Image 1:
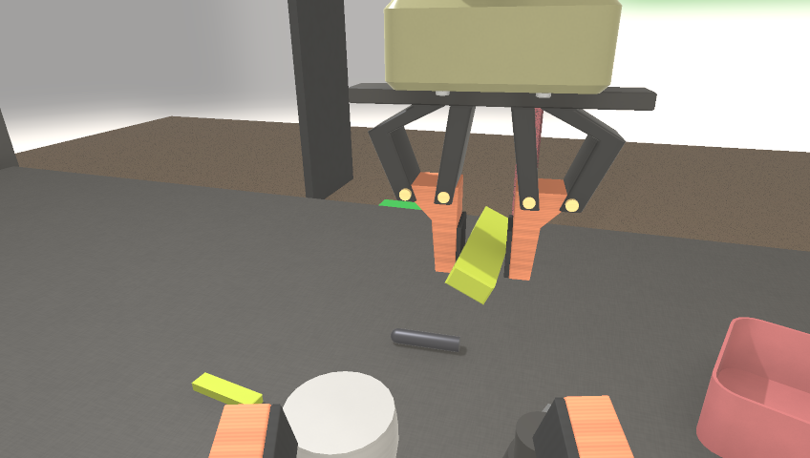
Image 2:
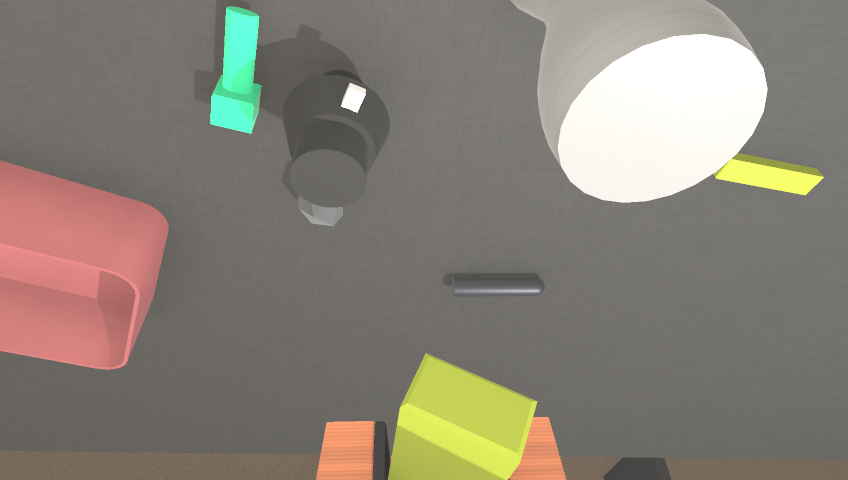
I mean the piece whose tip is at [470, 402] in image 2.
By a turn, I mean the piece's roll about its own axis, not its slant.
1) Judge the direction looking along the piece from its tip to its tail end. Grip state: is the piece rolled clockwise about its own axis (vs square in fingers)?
yes
